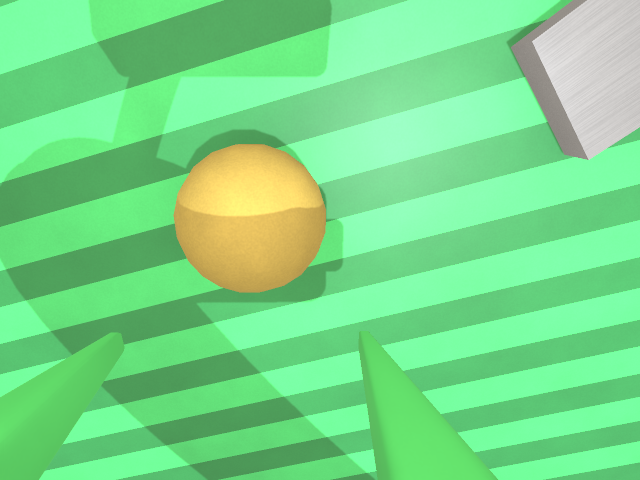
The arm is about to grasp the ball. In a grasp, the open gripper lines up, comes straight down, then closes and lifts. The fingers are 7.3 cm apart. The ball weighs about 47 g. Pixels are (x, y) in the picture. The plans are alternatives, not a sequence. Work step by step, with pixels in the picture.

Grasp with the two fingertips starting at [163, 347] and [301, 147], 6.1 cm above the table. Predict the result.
Way in: clear.
Between the pads: nothing. They close 0.8 cm short of it.
Answer: The fingers miss it, and close on air.

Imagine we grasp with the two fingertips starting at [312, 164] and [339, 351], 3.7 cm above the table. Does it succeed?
Way in: clear.
The fingers overlap it by 0.5 cm from their tips.
They only catch its edge, so the first finger pushes it aside.
Answer: No

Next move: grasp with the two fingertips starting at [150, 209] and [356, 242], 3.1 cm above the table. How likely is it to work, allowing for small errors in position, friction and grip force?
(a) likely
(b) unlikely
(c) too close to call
Way in: clear.
The fingers overlap it by 2.2 cm from their tips.
Width at the pads: 5.1 cm
Once gripped, the pads press on it about 10° from head-on.
Weight: about 47 g
Center of mass: [253, 218], 0.1 cm horizontally from the middle of where it's gripped
The pads can hold that.
Answer: a
